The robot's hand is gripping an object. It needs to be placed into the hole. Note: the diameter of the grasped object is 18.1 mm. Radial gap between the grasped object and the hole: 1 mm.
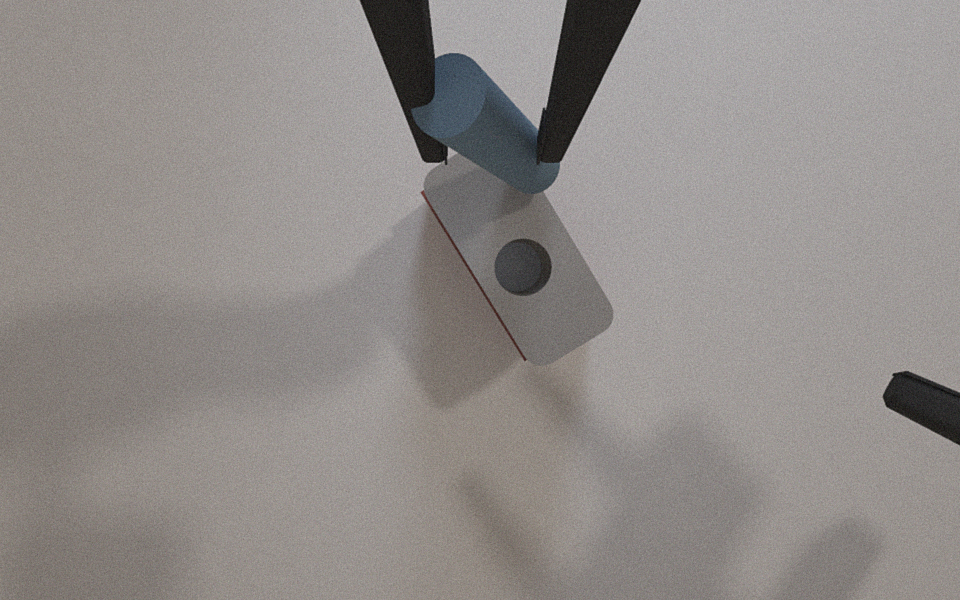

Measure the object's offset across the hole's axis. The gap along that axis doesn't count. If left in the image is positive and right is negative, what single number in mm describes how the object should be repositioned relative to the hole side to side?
+2.6 mm
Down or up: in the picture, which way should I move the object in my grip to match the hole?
down
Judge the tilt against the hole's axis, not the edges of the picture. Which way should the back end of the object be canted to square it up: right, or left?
It should be canted right.
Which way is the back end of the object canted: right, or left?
It's canted left.
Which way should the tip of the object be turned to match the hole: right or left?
Left
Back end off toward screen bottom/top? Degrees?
Toward screen top, 4°
